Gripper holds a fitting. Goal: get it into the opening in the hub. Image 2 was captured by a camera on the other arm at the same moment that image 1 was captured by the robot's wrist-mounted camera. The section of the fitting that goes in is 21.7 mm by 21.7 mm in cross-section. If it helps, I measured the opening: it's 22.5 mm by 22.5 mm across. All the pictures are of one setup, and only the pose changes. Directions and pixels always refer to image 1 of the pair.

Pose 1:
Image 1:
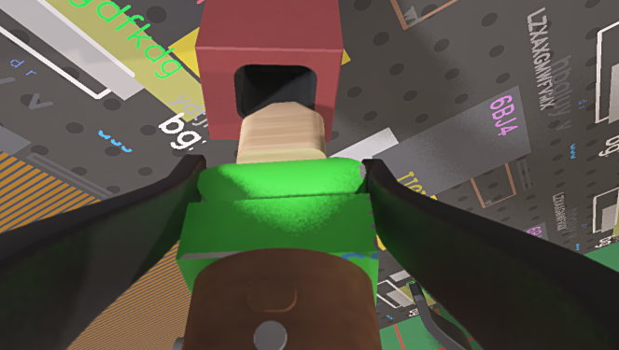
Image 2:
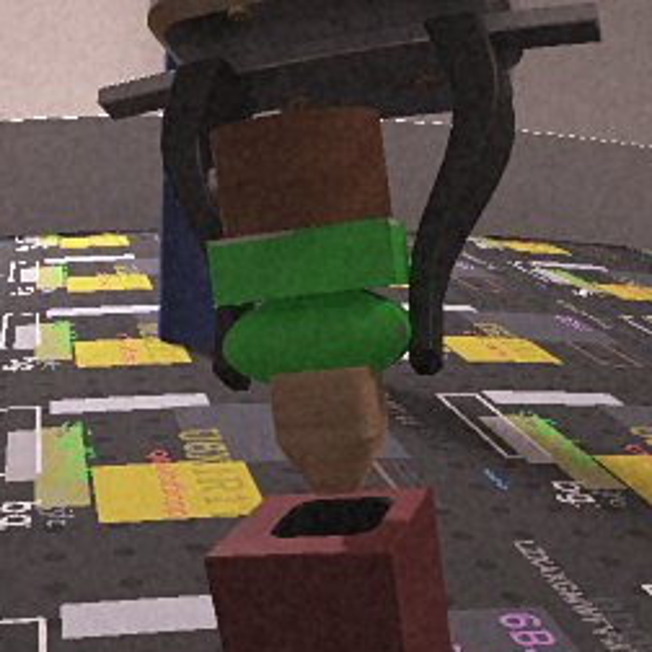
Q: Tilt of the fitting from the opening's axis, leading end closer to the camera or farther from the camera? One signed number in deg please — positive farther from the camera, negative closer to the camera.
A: 8

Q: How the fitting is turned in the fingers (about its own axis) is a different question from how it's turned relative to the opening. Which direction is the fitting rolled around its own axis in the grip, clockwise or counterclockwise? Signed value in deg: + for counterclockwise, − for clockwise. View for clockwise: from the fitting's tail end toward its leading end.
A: 7

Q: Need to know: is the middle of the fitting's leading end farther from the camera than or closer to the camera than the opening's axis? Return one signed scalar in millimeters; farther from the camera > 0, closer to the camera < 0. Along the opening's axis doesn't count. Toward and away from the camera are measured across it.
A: 1.6
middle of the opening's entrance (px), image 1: (275, 95)

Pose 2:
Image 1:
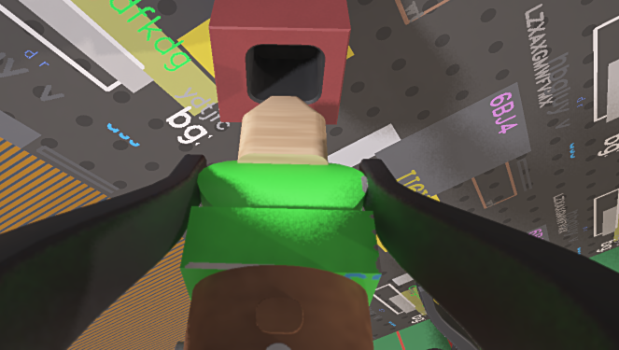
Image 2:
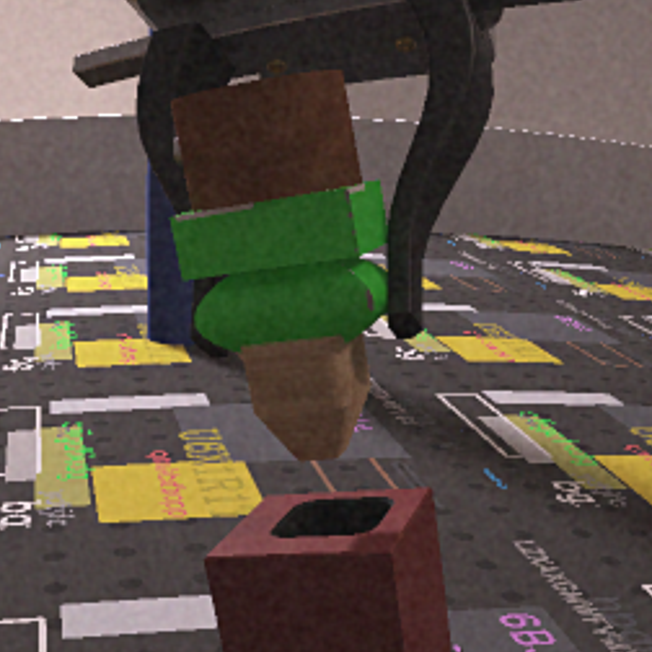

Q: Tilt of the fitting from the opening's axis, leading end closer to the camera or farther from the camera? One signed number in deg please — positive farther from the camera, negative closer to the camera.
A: 0

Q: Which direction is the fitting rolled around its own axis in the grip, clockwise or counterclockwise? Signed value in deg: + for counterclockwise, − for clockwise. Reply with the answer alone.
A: 0

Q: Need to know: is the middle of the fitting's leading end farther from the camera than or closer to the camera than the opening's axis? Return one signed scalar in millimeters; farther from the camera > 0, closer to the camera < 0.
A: 0.0
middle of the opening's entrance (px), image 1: (284, 76)
